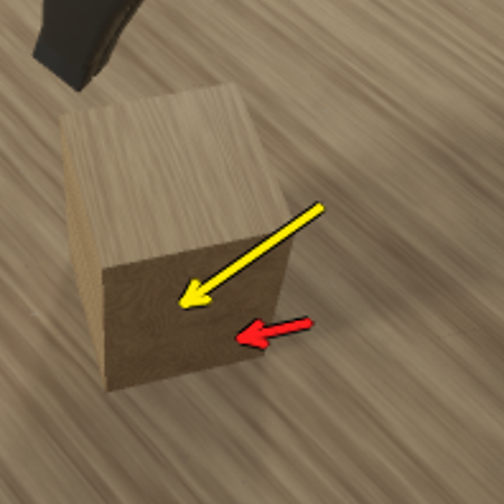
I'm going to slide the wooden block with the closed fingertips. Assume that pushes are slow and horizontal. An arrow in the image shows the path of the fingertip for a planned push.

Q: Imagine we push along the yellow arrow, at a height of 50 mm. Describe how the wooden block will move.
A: It slides, and turns clockwise by about 45° (seen from above).
